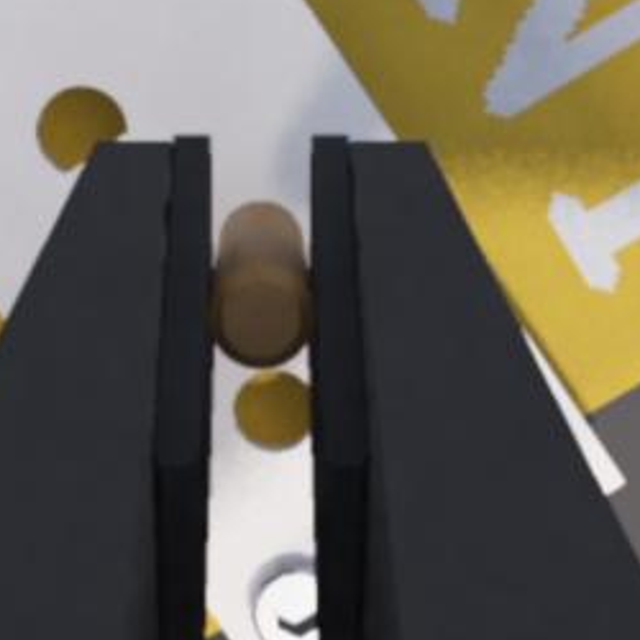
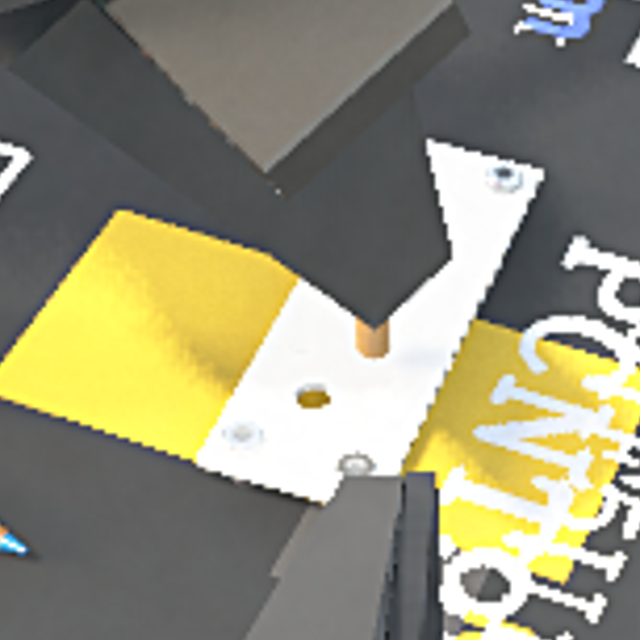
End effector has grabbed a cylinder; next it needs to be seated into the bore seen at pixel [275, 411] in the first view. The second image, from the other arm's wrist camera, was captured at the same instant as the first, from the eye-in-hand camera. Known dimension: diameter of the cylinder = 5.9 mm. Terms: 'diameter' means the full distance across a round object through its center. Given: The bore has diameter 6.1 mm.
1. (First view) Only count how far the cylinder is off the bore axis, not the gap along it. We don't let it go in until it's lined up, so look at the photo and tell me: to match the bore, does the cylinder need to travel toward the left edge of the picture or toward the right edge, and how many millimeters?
Toward the right edge, 1.0 mm
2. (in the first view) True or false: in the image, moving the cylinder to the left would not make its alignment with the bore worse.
False
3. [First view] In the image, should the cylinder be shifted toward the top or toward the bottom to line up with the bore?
Toward the bottom
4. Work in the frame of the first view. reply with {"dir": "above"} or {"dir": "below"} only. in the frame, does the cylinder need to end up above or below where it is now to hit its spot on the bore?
{"dir": "below"}
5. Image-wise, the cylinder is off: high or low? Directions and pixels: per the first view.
High
